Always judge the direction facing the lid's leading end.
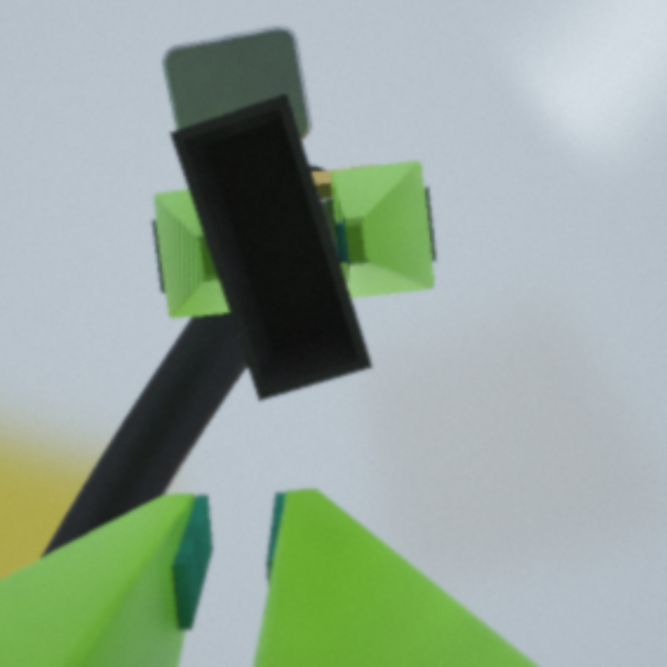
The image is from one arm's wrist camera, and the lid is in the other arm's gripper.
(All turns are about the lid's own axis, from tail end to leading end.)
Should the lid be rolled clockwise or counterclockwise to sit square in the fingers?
Clockwise
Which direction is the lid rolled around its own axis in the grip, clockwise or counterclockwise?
Counterclockwise
